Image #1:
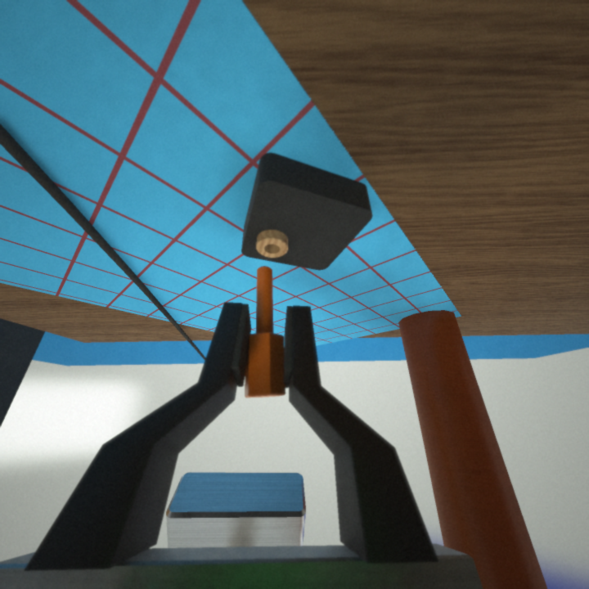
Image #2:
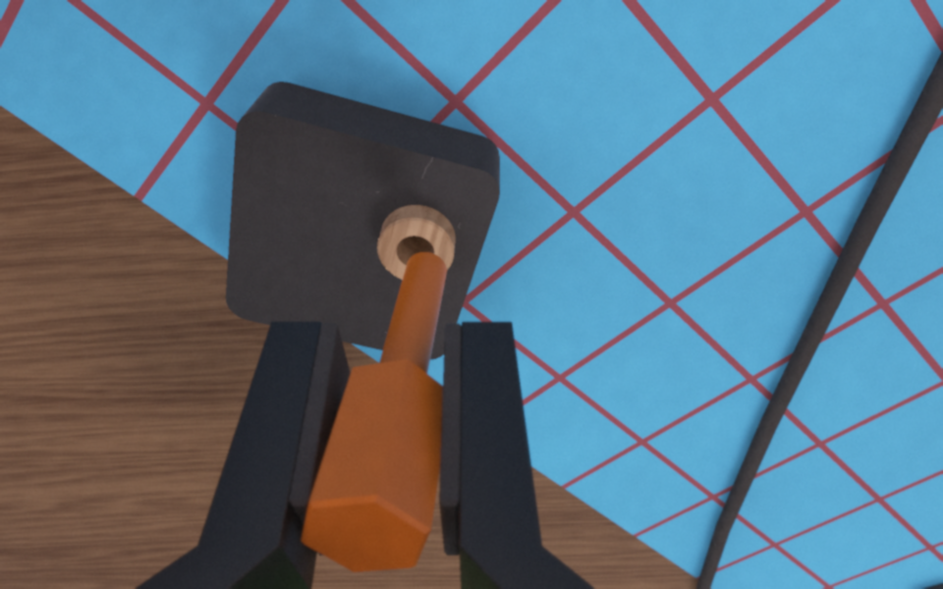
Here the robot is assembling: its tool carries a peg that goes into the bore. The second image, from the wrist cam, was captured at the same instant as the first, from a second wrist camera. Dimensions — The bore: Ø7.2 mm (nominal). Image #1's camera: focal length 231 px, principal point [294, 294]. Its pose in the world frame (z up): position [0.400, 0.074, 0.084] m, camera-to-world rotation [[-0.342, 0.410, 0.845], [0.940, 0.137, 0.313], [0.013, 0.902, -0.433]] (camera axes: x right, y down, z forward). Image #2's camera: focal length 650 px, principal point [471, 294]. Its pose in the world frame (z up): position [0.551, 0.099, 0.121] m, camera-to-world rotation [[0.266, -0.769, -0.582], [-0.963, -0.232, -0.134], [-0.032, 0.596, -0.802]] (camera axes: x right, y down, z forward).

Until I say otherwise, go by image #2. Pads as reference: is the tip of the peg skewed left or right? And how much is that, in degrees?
4° right

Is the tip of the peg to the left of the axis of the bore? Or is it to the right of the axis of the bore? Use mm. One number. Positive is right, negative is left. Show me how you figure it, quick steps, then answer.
Tip at [427, 266], bore at [415, 252]
Gap along the axis ≈ 9.0 mm
Pushed straight in, it lands at [431, 238]
Its miss has a component of 13.5 px right
Scale that way ≈ 5.45 px/mm
Offset = 13.5 / 5.45 = 2.5 mm
=> 2.5

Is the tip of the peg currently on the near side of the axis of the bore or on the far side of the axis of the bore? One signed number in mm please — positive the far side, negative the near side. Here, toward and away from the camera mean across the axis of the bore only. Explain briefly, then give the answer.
Image #2: tip at [427, 266], bore at [415, 252]
Image #1: tip at [264, 269], bore at [272, 249]
Let g be the gap along the axis, d the offset away from image #2's camera, and s the offset to the right in image #2
s ≈ 2.5 mm
In image #2 it looks 2.1 mm out along the axis: 0.55 g + 0.83 d - 0.02 s = 2.1
In image #1 it looks 9.1 mm out along the axis: 0.8 g - 0.59 d - 0.09 s = 9.1
Solving: g = 9.1 mm, d = -3.4 mm
=> -3.4
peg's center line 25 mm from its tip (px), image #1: [264, 322]
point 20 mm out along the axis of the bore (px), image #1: [270, 288]
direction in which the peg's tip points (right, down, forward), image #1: [-0.06, -0.90, 0.43]
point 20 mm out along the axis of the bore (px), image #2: [402, 319]
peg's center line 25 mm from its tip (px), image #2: [404, 366]
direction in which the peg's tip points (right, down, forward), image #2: [0.08, -0.59, 0.80]
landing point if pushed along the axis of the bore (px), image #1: [265, 252]
